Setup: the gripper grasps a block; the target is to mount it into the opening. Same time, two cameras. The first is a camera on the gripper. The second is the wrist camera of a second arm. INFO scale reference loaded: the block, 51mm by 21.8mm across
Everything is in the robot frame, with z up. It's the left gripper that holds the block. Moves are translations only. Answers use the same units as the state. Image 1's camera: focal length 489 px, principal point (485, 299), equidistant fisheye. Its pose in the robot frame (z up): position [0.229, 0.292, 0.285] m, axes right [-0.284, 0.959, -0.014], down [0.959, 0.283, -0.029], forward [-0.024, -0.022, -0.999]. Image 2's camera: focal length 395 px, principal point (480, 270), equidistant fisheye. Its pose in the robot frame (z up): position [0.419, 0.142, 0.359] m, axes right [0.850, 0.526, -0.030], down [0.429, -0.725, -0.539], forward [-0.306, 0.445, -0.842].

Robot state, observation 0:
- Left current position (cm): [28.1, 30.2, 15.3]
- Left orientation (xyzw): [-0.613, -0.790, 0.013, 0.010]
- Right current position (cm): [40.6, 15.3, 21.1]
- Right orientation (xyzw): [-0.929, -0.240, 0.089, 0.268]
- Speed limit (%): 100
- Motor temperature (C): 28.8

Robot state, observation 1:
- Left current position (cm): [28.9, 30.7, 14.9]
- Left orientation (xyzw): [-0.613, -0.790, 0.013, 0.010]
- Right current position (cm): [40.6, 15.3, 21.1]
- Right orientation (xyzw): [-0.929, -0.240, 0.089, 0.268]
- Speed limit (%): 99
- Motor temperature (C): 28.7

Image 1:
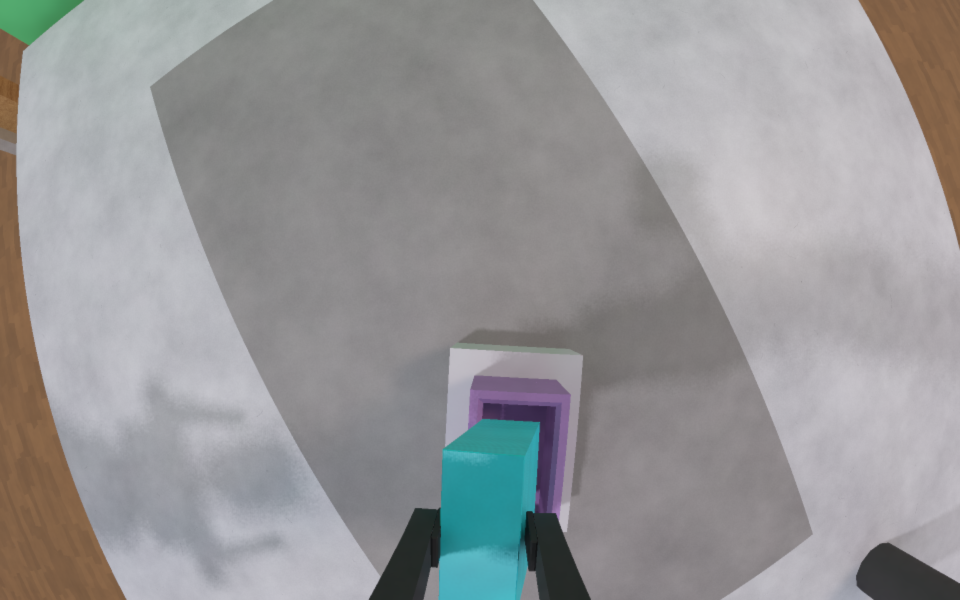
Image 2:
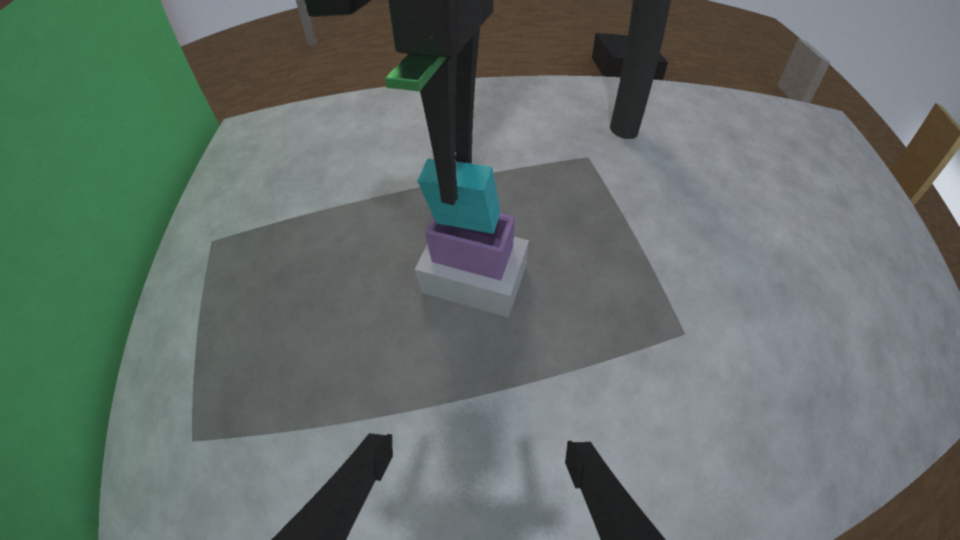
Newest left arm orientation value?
[-0.613, -0.790, 0.013, 0.010]

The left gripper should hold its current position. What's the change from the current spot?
[0.0, 0.0, 0.0]
